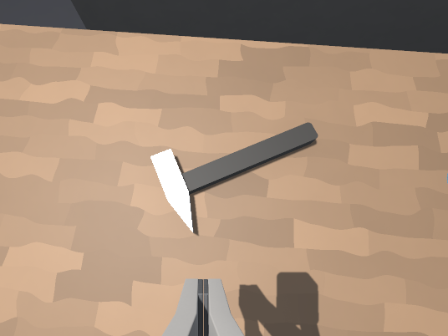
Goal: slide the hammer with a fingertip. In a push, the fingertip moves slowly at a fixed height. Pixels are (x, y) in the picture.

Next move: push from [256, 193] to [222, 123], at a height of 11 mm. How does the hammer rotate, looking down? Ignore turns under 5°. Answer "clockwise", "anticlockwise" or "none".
anticlockwise
